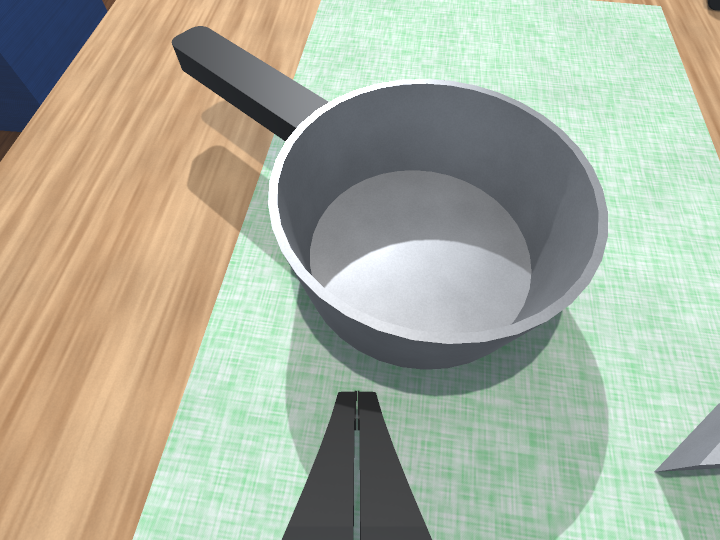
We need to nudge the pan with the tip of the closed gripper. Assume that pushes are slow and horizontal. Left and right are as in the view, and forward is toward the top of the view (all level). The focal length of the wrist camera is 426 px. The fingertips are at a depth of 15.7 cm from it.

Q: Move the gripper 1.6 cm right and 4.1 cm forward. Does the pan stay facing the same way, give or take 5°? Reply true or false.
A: true
